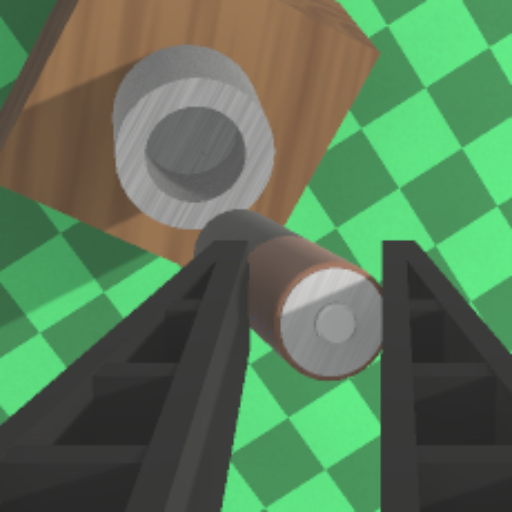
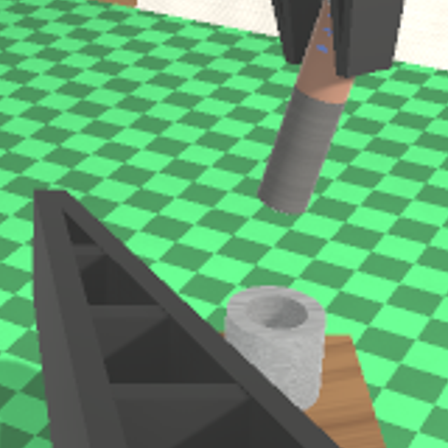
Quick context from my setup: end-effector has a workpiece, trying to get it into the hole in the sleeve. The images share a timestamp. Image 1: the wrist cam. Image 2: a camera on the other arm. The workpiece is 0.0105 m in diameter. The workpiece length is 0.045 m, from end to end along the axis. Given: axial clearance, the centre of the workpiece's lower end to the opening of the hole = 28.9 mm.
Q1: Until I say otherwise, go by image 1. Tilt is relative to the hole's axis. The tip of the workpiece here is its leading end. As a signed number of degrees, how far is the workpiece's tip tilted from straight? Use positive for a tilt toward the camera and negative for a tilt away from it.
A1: -11°
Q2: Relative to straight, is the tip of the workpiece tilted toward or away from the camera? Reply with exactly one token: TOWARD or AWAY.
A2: AWAY
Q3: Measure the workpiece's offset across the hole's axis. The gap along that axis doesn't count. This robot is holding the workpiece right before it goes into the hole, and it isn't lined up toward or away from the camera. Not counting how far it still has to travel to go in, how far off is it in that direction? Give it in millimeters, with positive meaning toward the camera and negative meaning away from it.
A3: -4 mm
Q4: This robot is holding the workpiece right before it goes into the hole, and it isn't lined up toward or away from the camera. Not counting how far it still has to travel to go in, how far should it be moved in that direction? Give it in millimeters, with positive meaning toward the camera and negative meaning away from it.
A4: +4 mm
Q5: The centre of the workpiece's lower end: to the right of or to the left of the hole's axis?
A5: right
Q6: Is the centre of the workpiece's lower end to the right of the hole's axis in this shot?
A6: yes
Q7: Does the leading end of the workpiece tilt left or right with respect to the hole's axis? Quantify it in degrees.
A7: left, 8°
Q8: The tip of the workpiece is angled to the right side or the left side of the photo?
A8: It is angled to the left side.
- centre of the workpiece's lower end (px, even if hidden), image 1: [238, 254]
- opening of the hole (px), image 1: [195, 154]
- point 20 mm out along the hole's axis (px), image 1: [207, 204]
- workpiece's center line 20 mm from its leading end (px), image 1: [275, 280]
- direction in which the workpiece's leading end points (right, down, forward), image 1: [-0.28, -0.05, 0.96]
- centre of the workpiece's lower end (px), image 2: [281, 202]
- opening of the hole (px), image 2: [276, 311]
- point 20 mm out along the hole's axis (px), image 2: [282, 230]
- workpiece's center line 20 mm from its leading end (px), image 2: [312, 116]
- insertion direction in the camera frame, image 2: [0.03, 0.92, 0.40]
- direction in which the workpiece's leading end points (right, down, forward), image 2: [-0.22, 0.90, 0.39]
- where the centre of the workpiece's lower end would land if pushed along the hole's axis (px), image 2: [271, 321]
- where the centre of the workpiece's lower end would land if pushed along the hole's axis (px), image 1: [217, 176]
